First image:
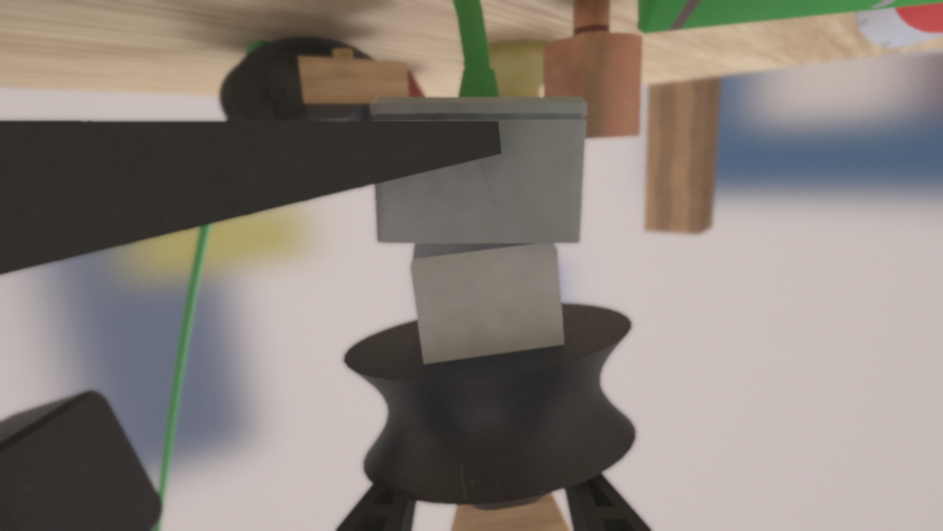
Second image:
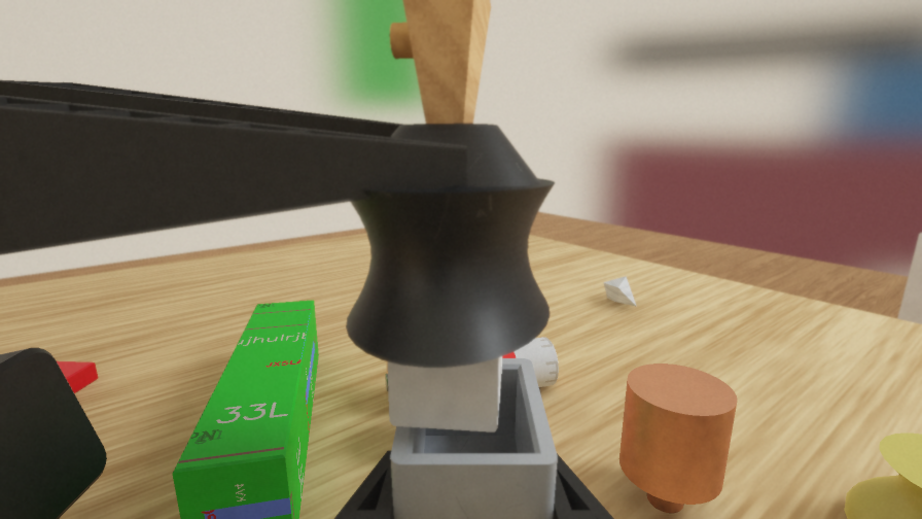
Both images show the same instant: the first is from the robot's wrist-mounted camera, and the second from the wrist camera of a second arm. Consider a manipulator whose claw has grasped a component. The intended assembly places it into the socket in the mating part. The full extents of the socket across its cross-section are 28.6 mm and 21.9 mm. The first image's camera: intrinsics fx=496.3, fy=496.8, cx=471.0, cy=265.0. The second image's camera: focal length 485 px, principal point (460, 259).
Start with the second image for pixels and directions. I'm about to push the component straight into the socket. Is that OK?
No. Swing the component's back end 6° towards the camera, pivoting on its tip. Roll it 6° counterclockwise, as seen from its back end. Move the component 4.0 mm right. Then guide it straight in.
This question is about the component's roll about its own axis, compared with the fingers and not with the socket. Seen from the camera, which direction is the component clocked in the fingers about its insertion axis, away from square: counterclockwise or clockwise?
clockwise
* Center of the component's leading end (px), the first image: (477, 241)
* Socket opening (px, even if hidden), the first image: (478, 229)
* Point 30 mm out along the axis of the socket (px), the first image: (478, 368)
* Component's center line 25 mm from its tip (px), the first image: (490, 361)
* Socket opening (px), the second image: (471, 402)
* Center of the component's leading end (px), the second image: (452, 395)
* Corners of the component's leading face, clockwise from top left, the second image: (419, 367), (499, 371), (494, 432), (393, 425)
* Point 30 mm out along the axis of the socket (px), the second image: (473, 263)
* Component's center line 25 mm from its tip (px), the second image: (451, 276)
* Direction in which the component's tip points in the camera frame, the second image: [0.00, 0.98, 0.21]
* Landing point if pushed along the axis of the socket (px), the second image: (452, 402)
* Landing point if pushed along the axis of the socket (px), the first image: (477, 233)
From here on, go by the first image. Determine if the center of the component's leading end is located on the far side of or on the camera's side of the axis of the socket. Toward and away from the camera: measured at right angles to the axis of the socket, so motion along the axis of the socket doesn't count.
Camera's side
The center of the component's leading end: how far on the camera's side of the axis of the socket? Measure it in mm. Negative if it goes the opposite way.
4.0
